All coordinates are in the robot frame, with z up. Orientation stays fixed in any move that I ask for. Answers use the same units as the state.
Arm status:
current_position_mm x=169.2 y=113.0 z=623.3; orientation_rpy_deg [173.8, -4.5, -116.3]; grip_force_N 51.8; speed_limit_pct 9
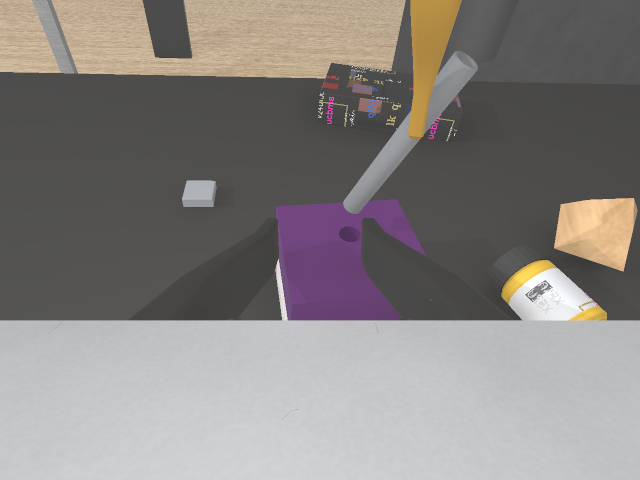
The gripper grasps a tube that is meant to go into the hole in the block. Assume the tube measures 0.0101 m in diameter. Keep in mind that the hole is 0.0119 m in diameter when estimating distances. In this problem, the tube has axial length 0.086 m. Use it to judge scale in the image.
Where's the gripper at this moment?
x=169.2 y=113.0 z=623.3

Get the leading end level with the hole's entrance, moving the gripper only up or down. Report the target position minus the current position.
x=0.0 y=0.0 z=-14.0

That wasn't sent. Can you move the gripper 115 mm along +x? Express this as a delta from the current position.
x=115.0 y=0.0 z=0.0
